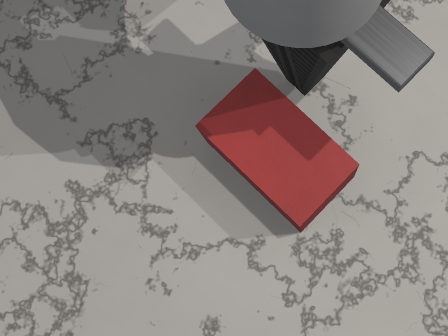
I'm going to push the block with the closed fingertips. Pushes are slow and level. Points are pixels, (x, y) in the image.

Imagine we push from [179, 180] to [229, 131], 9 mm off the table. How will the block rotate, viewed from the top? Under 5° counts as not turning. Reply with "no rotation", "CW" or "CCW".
CW
